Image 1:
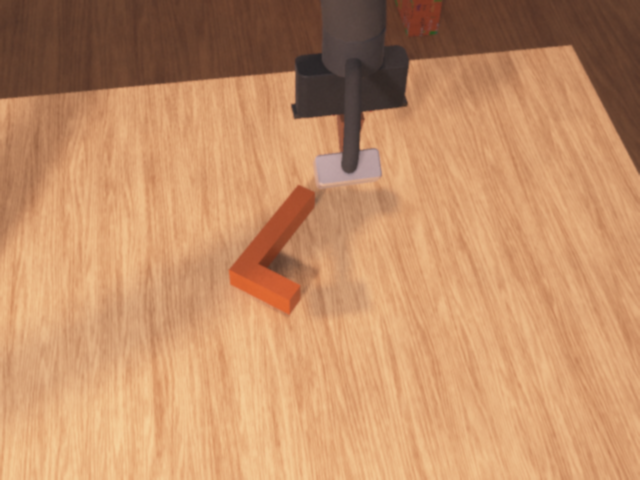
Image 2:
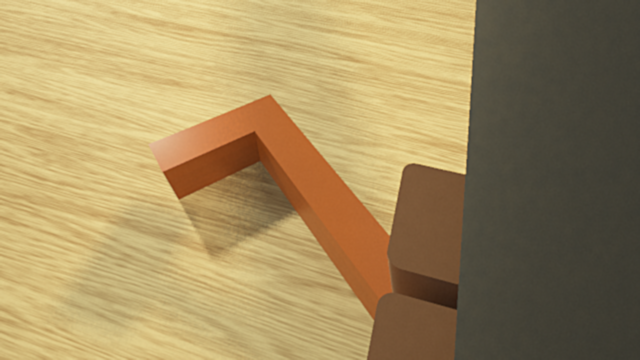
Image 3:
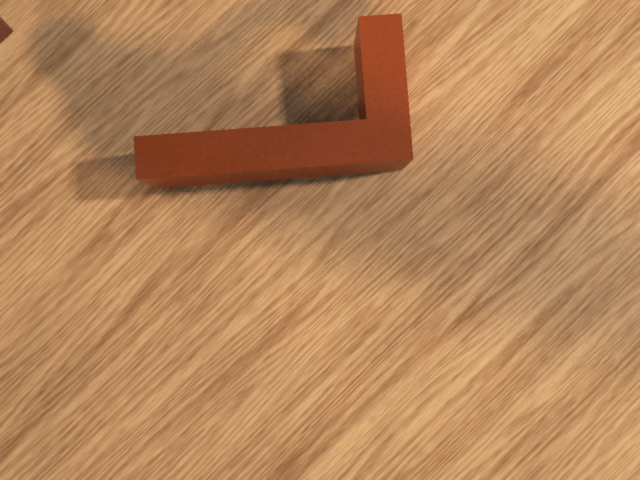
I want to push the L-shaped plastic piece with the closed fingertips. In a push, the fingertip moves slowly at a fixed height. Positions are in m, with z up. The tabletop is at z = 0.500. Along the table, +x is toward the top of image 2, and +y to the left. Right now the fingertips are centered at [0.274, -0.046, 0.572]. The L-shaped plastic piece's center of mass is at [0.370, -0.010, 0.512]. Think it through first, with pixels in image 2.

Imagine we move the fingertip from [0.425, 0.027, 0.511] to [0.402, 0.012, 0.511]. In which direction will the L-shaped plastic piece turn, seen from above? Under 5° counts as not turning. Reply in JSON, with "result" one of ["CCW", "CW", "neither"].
Center of mass: [286, 183]
Path: [227, 106] to [250, 136]
Looking along the push, its line passes 0.001 m right of the center of mass.
That leaves almost no lever to turn it.
Answer: {"result": "neither"}
